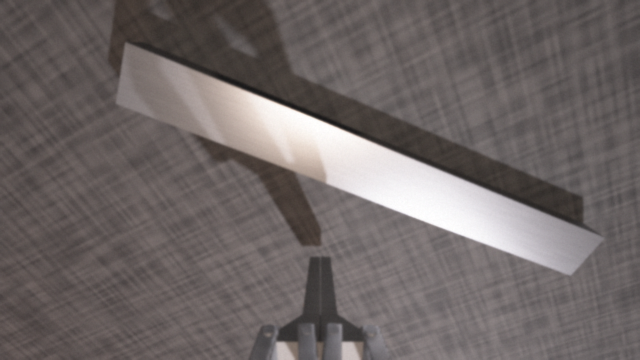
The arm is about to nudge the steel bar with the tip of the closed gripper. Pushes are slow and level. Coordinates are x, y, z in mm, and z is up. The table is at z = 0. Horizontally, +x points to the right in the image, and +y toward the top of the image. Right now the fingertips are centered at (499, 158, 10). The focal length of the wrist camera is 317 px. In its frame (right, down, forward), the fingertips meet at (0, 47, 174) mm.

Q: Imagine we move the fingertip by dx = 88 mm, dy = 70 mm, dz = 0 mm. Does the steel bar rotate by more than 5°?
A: Yes.
